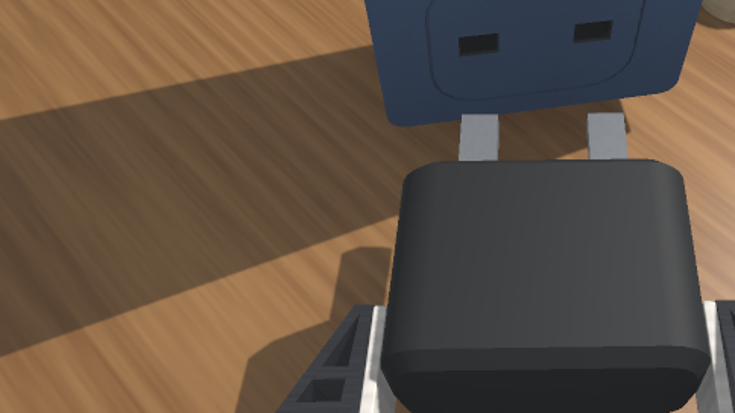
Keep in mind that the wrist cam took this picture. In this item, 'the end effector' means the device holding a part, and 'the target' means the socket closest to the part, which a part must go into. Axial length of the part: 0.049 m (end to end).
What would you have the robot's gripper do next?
Swing the part's rear end 11° to the right and 4° further from the camera, pivoting on its tip. Twist it 3° clockwise, as seen from its rear end. Shift the part 3 mm to the right and 1 mm nearer to the camera. Then guide it straight in.
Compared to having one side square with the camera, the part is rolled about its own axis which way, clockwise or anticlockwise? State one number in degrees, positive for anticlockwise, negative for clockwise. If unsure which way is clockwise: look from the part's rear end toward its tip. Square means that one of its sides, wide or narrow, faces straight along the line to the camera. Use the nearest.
0
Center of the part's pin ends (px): (542, 119)
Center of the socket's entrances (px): (536, 38)
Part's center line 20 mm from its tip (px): (543, 215)
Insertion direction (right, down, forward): [-0.21, -0.80, 0.56]
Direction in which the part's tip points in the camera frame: [-0.01, -0.80, 0.60]
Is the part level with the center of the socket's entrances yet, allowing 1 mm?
No
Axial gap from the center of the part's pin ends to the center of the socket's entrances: 18 mm
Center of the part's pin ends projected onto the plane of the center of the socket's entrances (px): (523, 47)
